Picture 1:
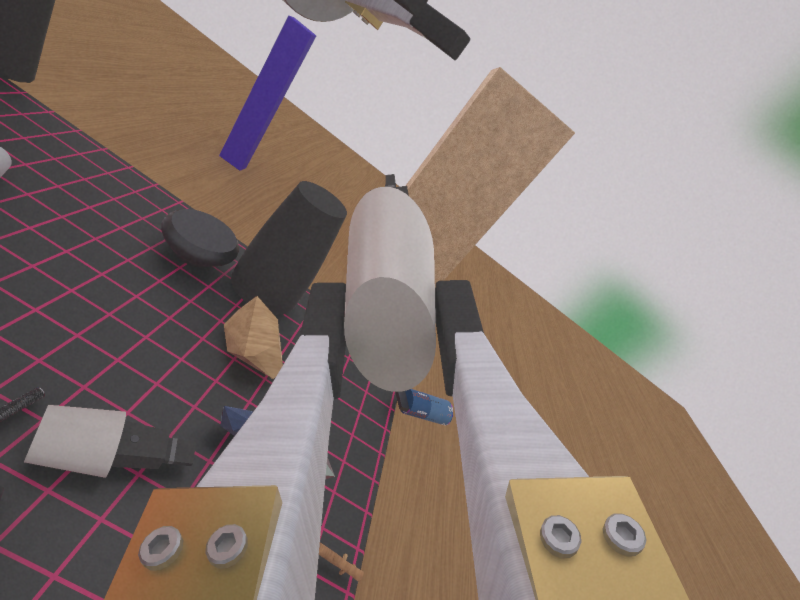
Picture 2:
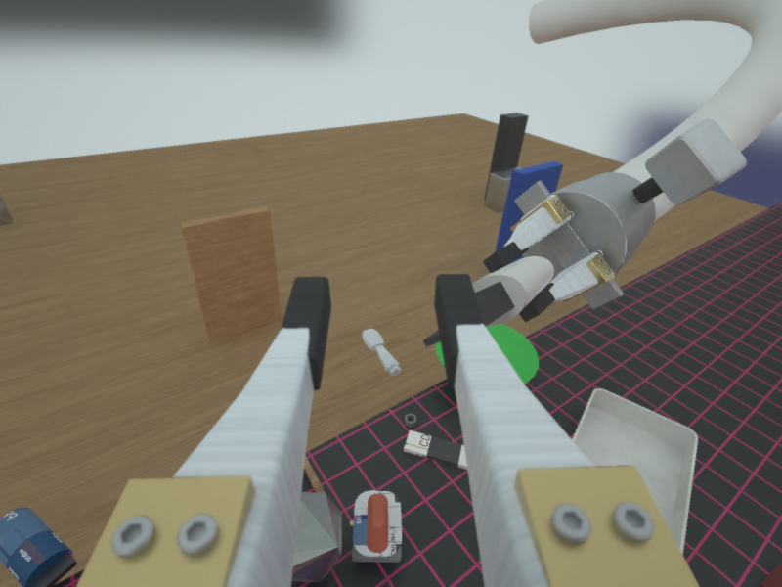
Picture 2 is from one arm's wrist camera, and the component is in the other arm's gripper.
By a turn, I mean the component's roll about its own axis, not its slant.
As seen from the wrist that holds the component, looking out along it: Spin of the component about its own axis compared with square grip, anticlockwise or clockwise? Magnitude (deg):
7 degrees anticlockwise
